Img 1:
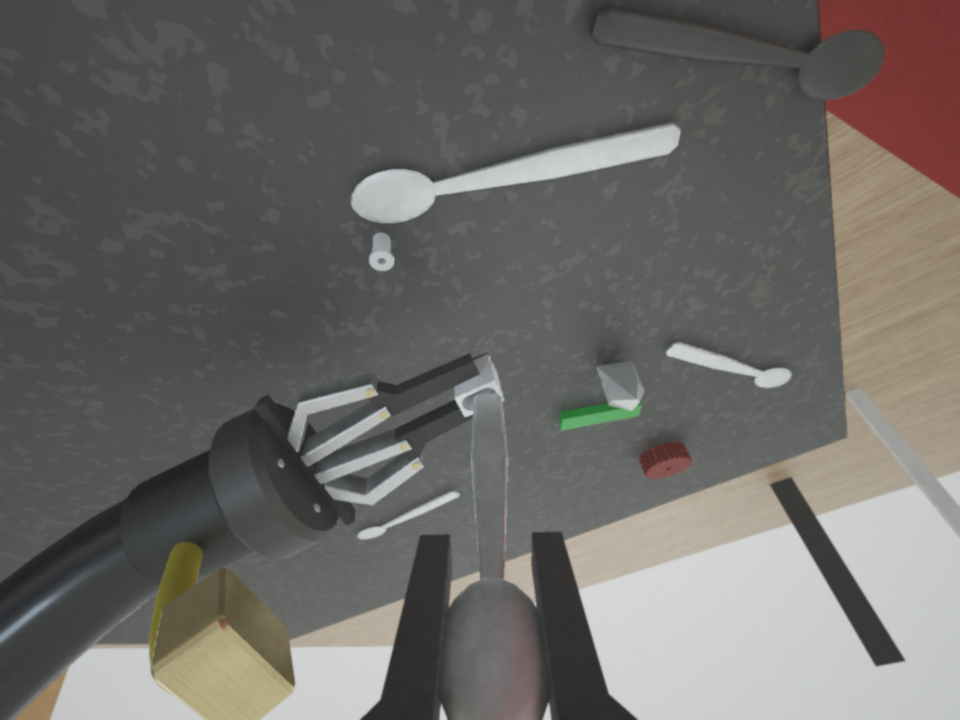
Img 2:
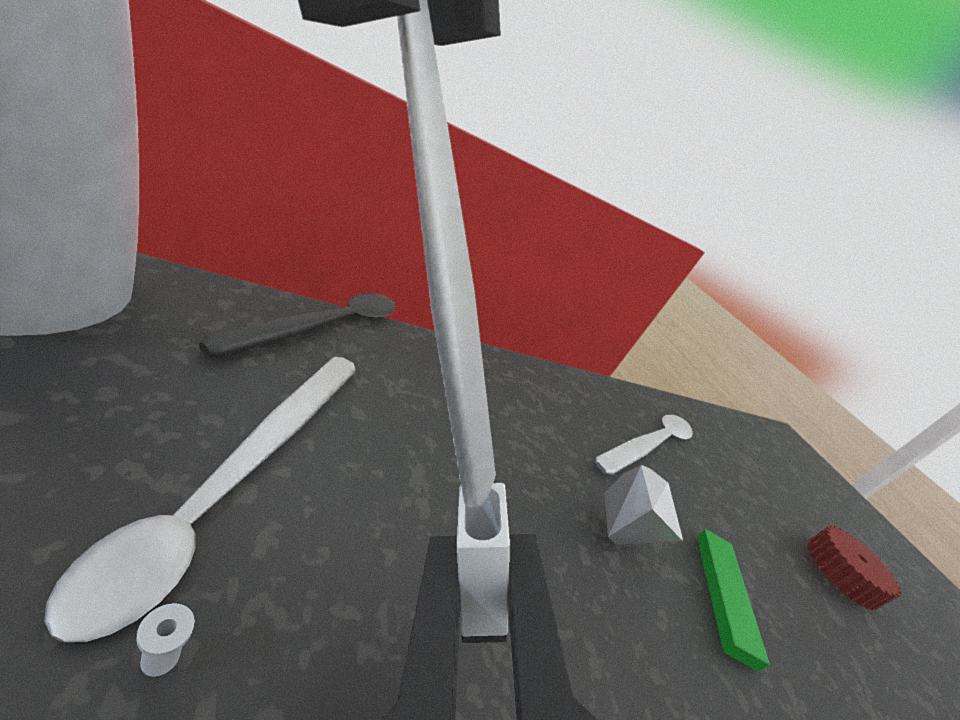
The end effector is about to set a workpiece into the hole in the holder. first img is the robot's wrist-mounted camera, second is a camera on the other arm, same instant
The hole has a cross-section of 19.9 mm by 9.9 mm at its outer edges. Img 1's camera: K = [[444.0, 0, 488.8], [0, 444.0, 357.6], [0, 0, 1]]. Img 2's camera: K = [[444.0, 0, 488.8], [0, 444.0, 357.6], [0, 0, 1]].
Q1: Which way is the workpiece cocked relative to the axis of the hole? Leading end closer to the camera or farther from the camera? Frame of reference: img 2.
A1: farther

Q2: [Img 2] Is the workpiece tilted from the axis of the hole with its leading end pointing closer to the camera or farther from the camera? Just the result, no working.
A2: farther

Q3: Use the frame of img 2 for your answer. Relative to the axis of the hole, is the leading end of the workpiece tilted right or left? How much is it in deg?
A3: right, 5.1°

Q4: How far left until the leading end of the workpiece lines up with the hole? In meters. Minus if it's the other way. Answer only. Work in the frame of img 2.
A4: -0.0003

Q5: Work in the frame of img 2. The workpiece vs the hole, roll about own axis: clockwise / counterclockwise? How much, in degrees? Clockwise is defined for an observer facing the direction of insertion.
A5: clockwise, 24.0°

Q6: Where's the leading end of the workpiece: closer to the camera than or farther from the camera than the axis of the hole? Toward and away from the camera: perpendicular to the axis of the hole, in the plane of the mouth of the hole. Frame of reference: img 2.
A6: farther

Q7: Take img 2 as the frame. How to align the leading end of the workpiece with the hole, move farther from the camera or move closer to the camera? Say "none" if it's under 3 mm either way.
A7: closer

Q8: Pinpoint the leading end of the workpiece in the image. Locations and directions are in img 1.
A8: [487, 395]

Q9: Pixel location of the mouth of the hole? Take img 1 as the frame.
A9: [479, 399]

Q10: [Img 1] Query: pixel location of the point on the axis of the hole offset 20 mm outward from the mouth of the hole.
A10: [482, 418]

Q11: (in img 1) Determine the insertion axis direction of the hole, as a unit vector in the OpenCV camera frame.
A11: [-0.10, -0.40, 0.91]

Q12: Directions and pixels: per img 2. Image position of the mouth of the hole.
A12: [482, 511]

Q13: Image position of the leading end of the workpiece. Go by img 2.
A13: [481, 497]

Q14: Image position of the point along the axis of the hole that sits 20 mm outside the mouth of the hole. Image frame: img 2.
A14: [481, 453]

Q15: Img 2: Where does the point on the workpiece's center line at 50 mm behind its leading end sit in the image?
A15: [459, 342]

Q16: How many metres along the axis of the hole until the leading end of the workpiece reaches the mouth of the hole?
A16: 0.0006 m

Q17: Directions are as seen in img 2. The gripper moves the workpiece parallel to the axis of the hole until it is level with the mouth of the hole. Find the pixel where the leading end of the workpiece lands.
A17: [481, 498]

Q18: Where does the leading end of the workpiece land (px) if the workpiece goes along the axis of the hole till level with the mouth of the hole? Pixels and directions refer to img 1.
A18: [487, 395]
